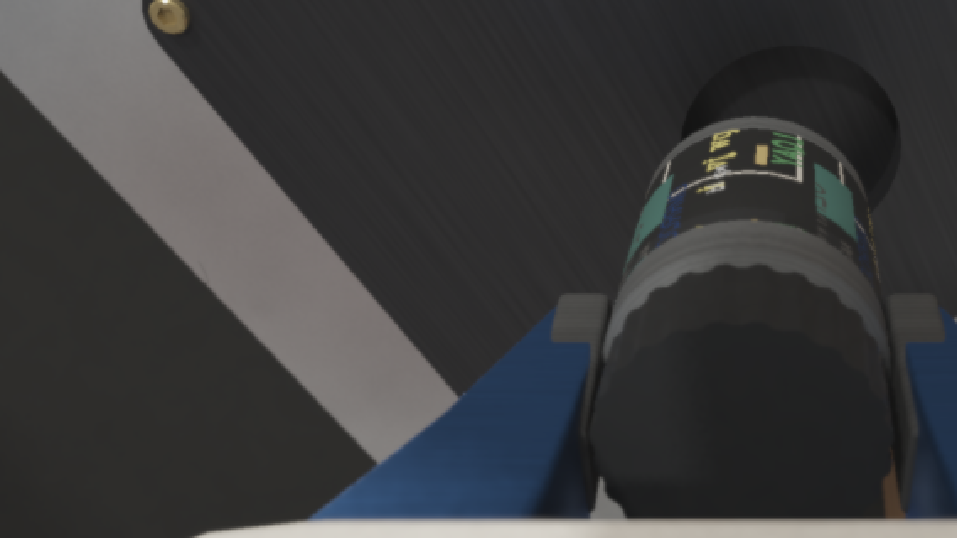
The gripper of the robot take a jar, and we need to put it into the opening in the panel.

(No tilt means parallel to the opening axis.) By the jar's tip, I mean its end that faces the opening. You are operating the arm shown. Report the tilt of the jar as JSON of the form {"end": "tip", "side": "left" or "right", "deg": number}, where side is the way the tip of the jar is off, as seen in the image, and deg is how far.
{"end": "tip", "side": "right", "deg": 2}
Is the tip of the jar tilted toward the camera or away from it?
away
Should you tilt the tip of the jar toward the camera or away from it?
toward
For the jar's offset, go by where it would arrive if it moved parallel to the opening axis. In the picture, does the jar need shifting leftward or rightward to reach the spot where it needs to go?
It needs shifting rightward.
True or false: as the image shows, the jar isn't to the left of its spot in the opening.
False
